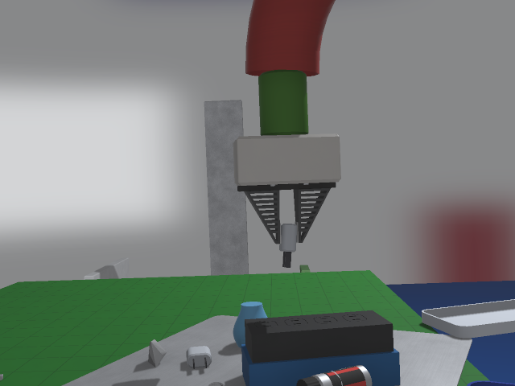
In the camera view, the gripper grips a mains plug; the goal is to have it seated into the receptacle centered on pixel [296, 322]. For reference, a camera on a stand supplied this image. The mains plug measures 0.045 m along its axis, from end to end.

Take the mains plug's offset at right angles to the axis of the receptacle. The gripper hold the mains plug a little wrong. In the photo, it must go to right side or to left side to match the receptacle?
Right side
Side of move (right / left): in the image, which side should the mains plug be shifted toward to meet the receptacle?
Right
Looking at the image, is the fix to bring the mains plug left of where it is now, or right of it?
The fix is to bring it right.
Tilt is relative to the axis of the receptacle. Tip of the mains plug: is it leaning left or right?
Left.
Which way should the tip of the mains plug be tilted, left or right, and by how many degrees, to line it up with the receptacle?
Right, 5 degrees
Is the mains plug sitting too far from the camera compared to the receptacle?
Yes
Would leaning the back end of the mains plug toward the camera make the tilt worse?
No
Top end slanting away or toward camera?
away
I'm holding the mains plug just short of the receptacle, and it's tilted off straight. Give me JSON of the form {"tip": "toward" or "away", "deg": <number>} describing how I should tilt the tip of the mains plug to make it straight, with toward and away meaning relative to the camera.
{"tip": "away", "deg": 8}
